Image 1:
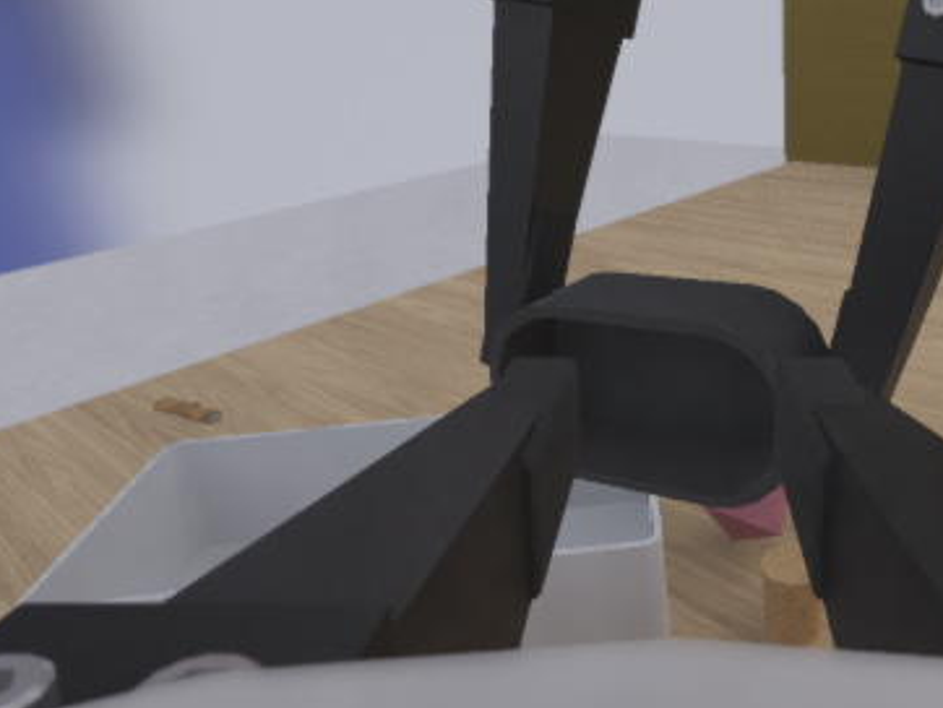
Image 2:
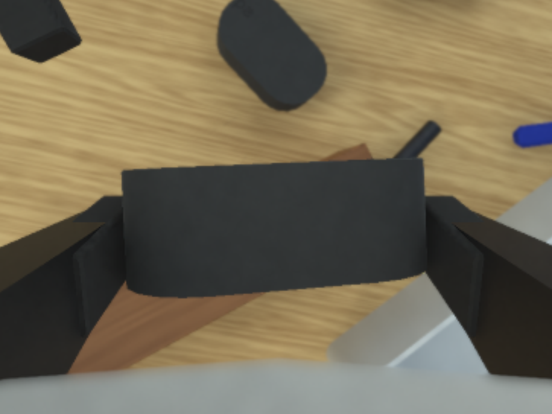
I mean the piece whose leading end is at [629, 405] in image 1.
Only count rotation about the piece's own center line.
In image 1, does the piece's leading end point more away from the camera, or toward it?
Toward
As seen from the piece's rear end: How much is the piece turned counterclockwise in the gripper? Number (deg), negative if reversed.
-9.8
